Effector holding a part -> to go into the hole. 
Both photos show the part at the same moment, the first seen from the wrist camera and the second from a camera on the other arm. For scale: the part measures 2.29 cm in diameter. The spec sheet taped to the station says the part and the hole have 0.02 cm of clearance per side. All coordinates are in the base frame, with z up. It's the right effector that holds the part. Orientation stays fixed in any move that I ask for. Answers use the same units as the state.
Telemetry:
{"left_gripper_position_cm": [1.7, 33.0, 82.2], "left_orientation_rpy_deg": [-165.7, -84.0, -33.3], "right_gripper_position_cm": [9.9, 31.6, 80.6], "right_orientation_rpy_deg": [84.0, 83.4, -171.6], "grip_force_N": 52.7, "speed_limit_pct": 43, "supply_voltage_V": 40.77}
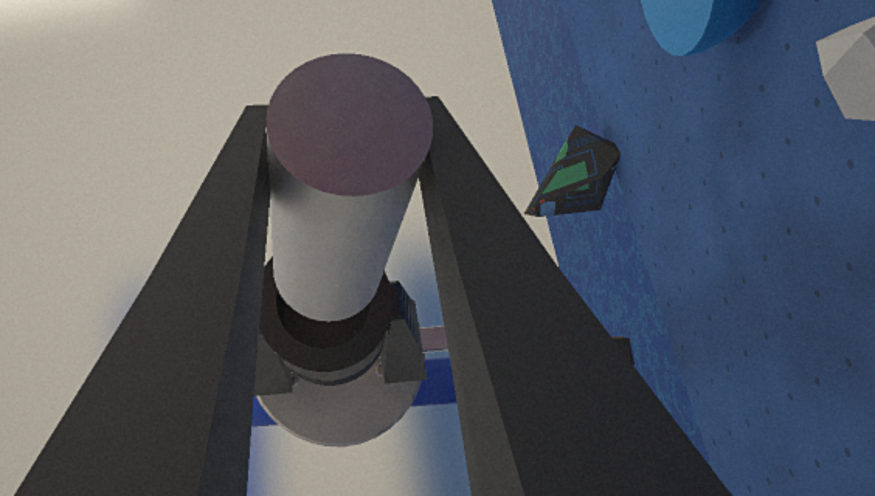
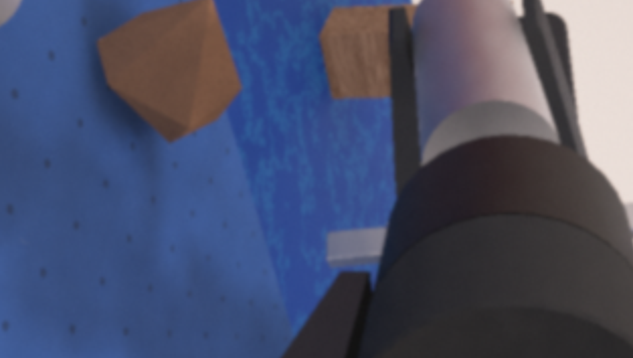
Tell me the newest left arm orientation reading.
[-165.7, -84.0, -33.3]
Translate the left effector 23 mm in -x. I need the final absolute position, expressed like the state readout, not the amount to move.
[-0.6, 33.0, 82.2]
